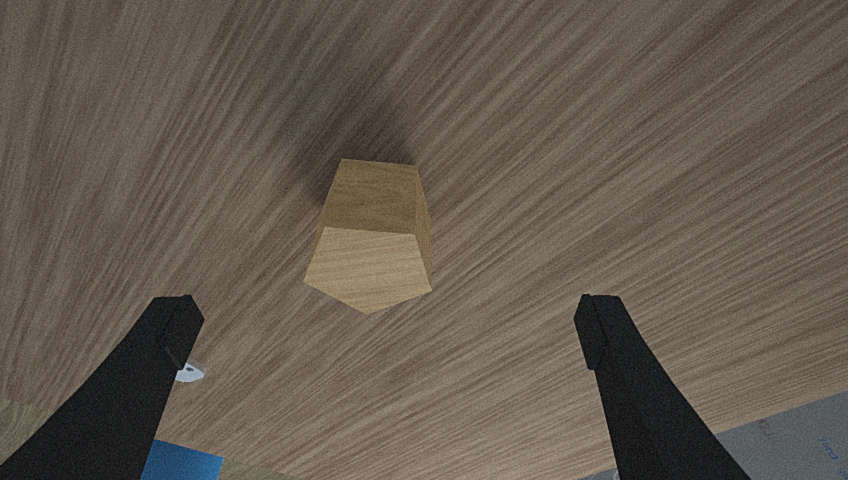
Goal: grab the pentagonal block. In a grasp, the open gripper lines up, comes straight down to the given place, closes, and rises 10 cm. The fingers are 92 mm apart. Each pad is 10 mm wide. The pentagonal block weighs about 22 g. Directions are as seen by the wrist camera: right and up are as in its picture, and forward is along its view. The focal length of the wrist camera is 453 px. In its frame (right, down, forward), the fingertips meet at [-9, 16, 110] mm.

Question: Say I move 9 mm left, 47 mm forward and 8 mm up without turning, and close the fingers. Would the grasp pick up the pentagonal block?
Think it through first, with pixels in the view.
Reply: Open fingertips: [240, 262] and [505, 262]
Their height above the table: 20 mm
Way in: clear.
The fingers overlap it by 15 mm from their tips.
Width at the pads: 37 mm
Once gripped, the pads press on it about 20° from head-on.
Weight: about 22 g
Center of mass: [373, 234], 11 mm horizontally from the middle of where it's gripped
The pads can hold that.
Answer: Yes
